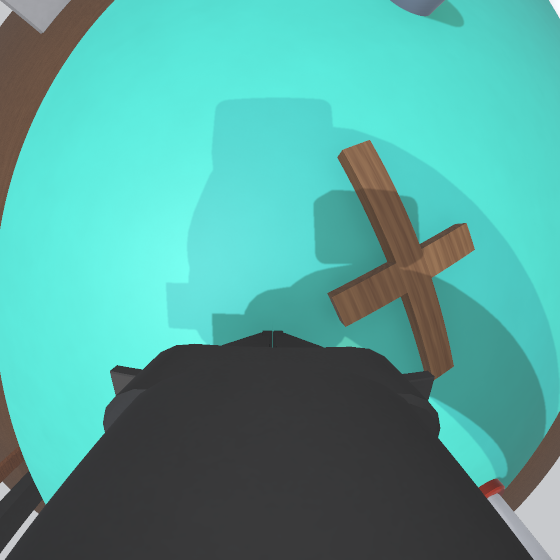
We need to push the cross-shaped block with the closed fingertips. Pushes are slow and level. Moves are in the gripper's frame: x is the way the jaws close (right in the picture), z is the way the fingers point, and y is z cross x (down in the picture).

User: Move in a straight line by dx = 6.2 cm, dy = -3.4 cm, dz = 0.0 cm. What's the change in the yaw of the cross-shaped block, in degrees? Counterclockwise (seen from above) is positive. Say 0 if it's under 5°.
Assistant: 0

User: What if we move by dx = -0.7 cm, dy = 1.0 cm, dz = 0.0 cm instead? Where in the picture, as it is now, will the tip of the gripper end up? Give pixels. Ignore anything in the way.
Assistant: (259, 361)

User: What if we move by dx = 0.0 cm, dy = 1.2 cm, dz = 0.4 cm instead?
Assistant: (272, 361)
